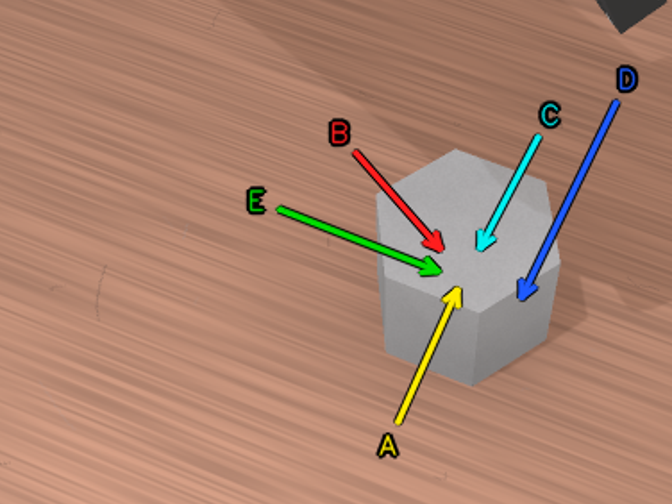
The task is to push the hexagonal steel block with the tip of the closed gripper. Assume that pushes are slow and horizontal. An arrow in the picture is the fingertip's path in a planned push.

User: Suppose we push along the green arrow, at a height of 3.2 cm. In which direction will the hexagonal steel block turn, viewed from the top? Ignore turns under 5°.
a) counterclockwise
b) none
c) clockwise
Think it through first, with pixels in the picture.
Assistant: The push goes from [279, 209] to [437, 271].
In the picture, it goes mostly right.
The center of mass is at [463, 269]. Projected to the push's height, it's at [466, 238].
The push's line passes below the center of mass.
Pushing right, below the center of mass, turns it counterclockwise.
Answer: a
